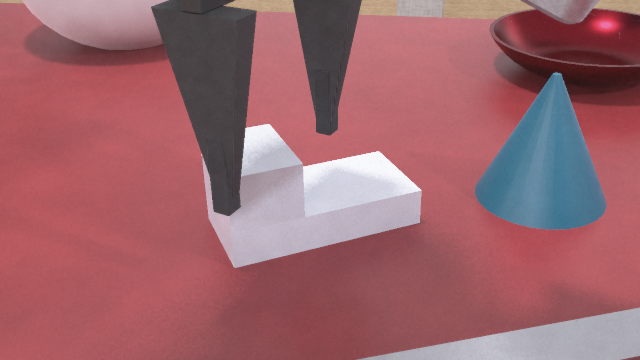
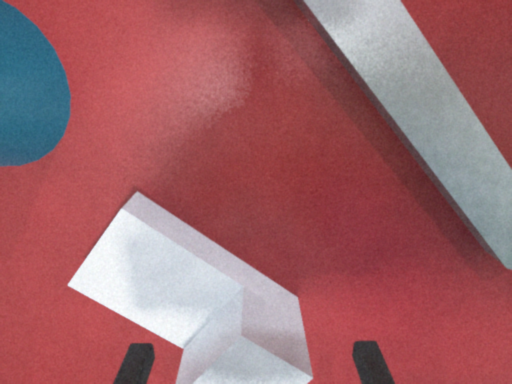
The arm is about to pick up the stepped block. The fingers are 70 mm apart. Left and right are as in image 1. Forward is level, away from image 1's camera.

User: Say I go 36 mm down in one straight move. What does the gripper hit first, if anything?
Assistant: The stepped block
